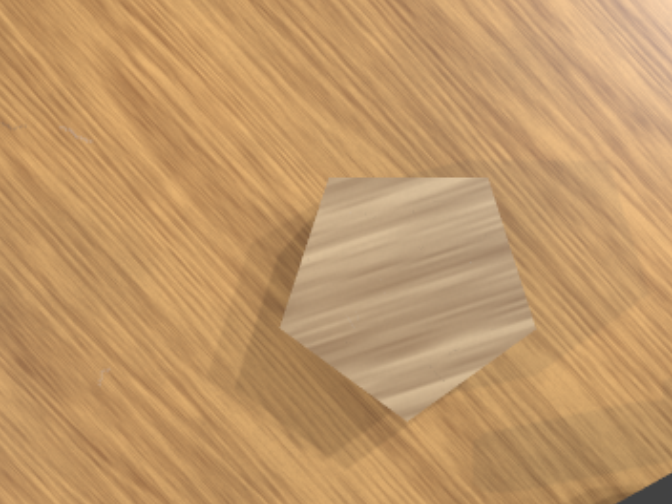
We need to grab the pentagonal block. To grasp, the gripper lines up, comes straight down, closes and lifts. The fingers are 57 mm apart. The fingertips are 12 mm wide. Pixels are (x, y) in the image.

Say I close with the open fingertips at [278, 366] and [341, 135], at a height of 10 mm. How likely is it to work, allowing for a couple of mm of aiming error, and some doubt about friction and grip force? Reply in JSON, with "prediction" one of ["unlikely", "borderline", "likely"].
{"prediction": "borderline"}
